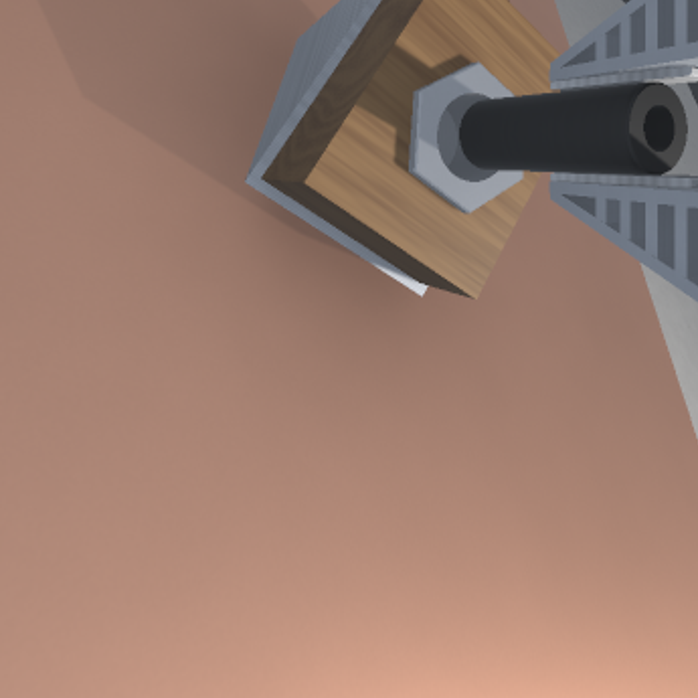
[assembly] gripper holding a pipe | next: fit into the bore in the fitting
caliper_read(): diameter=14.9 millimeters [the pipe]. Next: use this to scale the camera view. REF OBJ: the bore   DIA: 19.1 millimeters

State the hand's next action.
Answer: It's lined up and straight, so guide it straight in.
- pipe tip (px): (488, 134)
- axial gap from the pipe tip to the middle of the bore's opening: 3 mm
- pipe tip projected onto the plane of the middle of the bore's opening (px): (479, 135)
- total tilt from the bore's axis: 0°
